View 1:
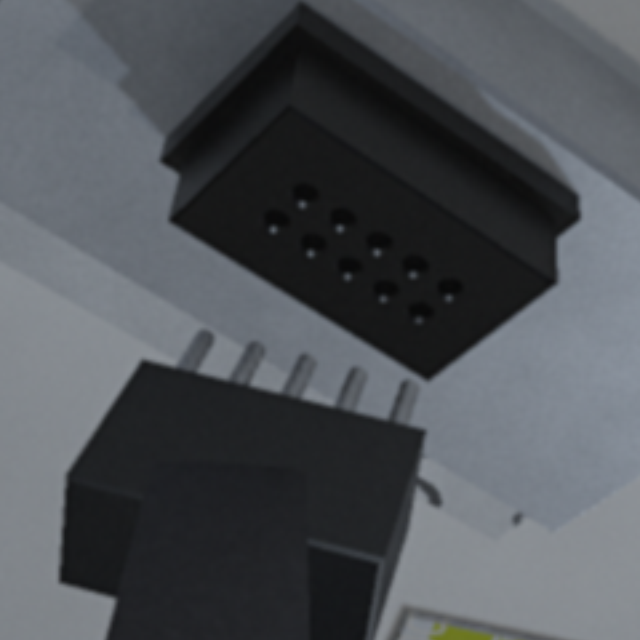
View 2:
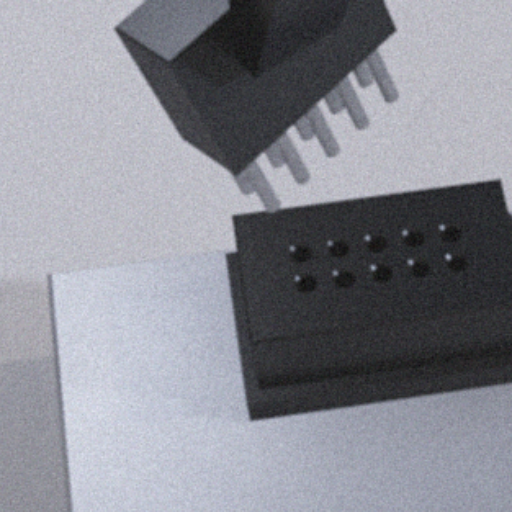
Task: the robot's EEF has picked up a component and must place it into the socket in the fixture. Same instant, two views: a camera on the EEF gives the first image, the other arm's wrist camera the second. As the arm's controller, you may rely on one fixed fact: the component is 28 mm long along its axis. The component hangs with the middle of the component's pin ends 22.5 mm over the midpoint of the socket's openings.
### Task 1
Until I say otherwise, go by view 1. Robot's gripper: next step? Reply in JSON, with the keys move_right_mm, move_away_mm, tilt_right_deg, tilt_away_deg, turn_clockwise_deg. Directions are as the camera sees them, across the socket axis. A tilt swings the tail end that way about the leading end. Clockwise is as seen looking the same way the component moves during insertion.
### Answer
{"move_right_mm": 4.4, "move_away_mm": 3.8, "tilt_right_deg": 10, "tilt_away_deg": 14, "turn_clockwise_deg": 34}
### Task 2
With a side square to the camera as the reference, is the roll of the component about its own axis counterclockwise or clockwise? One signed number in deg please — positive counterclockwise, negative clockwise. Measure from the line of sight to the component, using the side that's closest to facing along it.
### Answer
14.4
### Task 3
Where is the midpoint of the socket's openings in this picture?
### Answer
[363, 255]
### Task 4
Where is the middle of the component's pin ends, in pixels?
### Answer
[303, 384]
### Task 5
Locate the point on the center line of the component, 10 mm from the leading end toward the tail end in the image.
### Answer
[275, 445]
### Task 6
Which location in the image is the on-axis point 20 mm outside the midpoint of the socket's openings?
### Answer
[348, 396]
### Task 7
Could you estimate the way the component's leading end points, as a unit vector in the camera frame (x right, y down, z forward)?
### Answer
[0.22, -0.36, 0.91]
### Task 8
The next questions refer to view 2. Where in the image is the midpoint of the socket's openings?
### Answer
[378, 257]
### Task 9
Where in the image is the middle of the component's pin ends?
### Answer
[320, 143]
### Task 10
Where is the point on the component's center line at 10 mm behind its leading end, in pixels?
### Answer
[289, 84]
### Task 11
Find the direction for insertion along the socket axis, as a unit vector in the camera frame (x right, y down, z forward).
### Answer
[-0.02, 0.46, 0.89]
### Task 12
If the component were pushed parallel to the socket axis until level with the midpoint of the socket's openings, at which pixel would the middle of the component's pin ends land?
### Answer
[335, 259]
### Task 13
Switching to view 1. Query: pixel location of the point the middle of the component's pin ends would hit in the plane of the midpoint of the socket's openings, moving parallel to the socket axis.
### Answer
[325, 225]
